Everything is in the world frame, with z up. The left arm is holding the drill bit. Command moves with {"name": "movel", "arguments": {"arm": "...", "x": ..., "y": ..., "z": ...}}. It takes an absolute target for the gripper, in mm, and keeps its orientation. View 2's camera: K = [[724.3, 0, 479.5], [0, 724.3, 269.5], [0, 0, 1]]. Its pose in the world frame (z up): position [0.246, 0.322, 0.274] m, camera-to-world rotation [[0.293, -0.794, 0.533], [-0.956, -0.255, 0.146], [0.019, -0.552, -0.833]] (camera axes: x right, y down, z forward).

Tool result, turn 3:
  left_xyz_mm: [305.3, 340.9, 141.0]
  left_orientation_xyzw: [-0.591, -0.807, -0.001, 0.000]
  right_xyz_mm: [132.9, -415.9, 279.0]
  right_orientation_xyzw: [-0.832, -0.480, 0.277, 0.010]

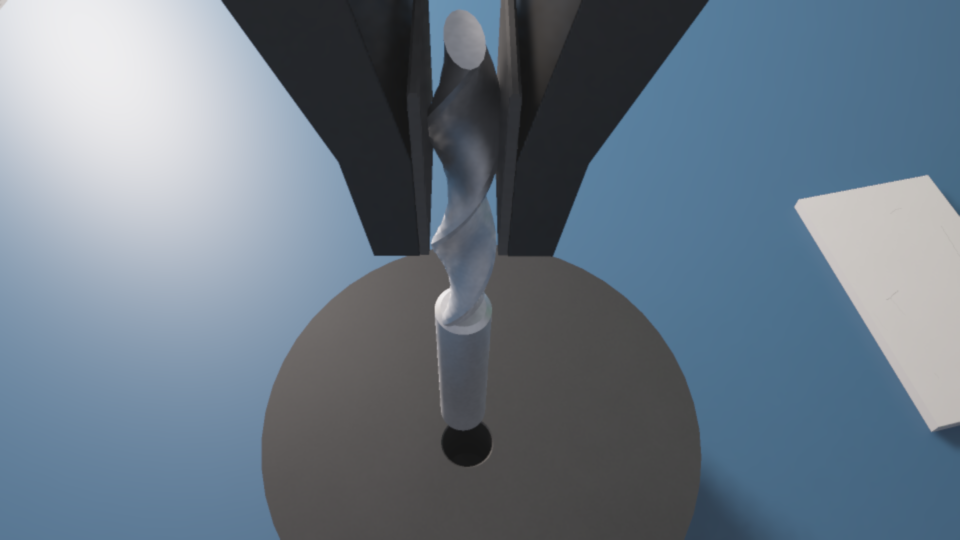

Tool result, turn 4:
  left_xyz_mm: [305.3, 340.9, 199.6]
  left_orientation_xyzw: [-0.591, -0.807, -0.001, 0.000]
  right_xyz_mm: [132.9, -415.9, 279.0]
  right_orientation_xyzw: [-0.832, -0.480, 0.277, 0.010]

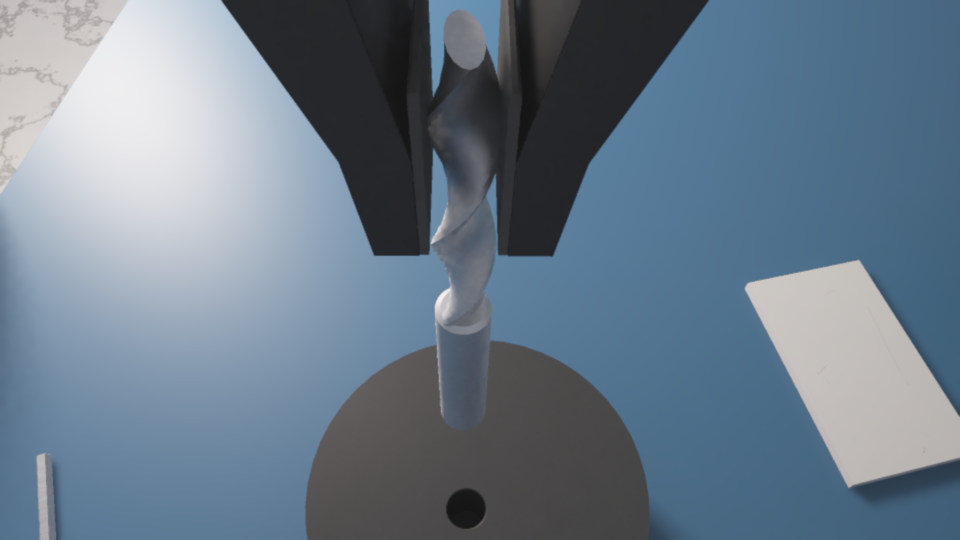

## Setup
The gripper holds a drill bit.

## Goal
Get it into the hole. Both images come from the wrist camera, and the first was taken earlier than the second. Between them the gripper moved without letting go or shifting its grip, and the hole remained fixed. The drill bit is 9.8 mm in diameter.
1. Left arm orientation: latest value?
[-0.591, -0.807, -0.001, 0.000]
